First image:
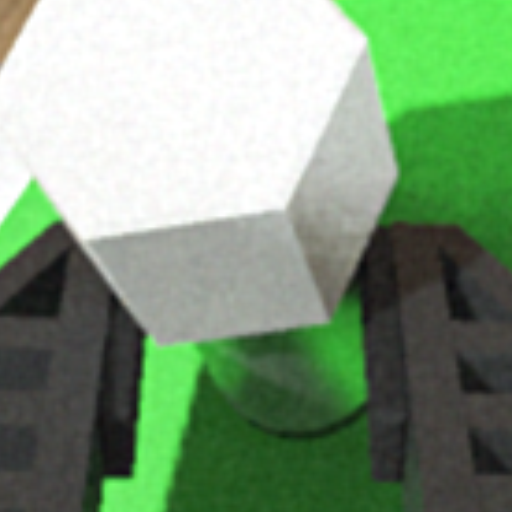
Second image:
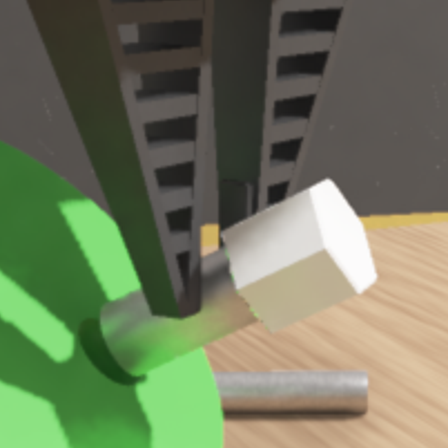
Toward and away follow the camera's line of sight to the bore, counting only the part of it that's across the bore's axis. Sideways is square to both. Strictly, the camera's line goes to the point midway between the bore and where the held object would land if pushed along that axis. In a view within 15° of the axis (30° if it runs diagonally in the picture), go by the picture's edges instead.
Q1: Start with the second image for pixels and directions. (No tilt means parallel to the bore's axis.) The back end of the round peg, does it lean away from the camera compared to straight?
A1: Yes

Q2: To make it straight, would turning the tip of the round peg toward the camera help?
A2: No

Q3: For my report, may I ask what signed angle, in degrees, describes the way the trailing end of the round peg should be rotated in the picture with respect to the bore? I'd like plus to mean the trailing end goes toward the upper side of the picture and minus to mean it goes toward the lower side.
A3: +14°

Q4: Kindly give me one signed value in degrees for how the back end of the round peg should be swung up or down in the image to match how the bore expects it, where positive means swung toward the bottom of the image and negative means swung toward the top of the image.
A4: -14°
